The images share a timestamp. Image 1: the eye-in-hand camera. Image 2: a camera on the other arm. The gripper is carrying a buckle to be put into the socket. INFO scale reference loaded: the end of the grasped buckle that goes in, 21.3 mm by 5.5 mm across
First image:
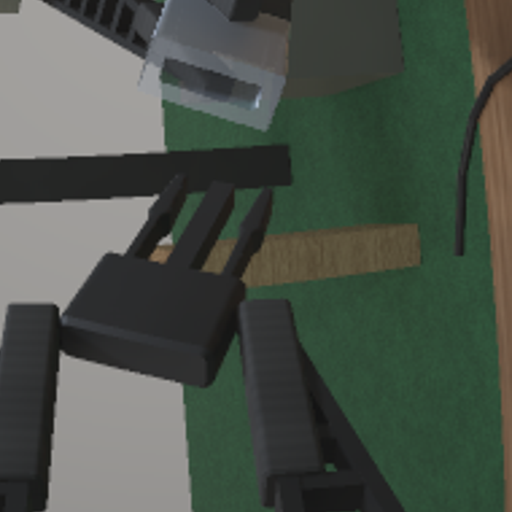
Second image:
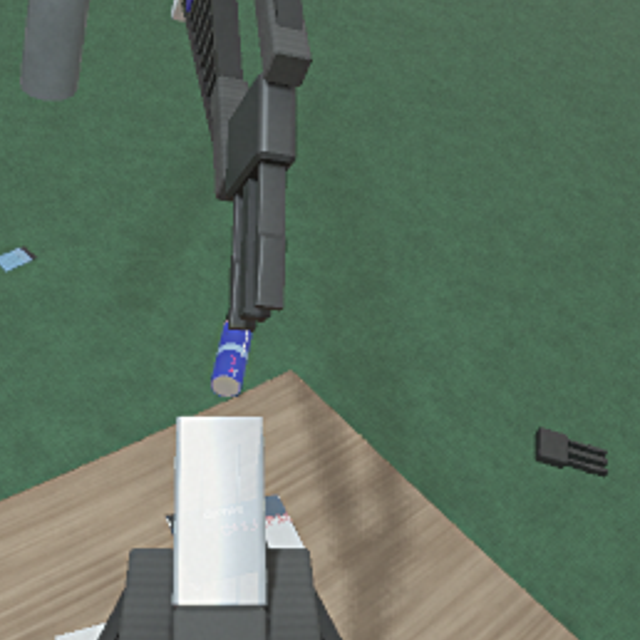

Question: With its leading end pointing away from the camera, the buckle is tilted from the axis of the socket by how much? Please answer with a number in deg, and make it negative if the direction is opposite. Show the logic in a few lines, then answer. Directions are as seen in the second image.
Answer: Leading end at (254, 319)
30 mm back along its center line: (258, 180)
If it were straight, that would be at (252, 193)
The difference has a component of 14.6 px towards the camera
At about 2.67 px/mm, that's 14.6 / 2.67 = 5.5 mm
Its back end leans asin(5.5 / 30) = 11° that way, so its leading end points away from the camera
Answer: +11

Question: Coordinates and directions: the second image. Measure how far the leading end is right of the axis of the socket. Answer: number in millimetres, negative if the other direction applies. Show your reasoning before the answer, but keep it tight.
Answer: Leading end at (254, 319), socket at (219, 445)
Gap along the axis ≈ 28.8 mm
Pushed straight in, it lands at (257, 458)
Its miss has a component of 37.7 px right
Scale that way ≈ 5.58 px/mm
Offset = 37.7 / 5.58 = 6.8 mm
Answer: +6.8

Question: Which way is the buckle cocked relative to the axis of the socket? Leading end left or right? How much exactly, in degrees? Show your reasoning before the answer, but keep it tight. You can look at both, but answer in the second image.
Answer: Leading end at (254, 319)
30 mm back along its center line: (258, 180)
If it were straight, that would be at (252, 193)
The difference has a component of 6.6 px right
At about 4.72 px/mm, that's 6.6 / 4.72 = 1.4 mm
Its back end leans asin(1.4 / 30) = 3° that way, so its leading end points left
Answer: Left, 3°

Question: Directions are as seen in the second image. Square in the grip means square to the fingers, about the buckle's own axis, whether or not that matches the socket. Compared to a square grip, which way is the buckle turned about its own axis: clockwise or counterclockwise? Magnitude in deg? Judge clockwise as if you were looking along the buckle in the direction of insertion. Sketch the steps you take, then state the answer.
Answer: Across its leading end, its midline runs from (241, 317) to (268, 320)
Square in the fingers, that would run from (241, 317) to (268, 320)
So it's rolled about 0°
Answer: 0°

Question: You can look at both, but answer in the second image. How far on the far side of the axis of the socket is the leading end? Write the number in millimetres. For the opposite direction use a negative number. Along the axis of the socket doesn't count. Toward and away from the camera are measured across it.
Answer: +8.2

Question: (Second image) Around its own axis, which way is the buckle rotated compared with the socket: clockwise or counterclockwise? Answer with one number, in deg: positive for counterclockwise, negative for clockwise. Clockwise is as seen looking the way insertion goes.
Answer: +16

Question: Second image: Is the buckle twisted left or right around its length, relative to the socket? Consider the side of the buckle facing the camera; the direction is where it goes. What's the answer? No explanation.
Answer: Right
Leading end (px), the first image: (224, 193)
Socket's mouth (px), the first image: (210, 84)
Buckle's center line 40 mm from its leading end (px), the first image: (153, 319)
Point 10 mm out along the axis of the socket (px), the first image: (205, 105)
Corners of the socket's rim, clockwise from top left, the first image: (165, 56), (264, 87), (255, 111), (157, 81)
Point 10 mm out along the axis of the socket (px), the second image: (219, 392)
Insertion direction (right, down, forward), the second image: [0.00, 0.82, -0.57]
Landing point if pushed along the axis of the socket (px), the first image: (236, 122)
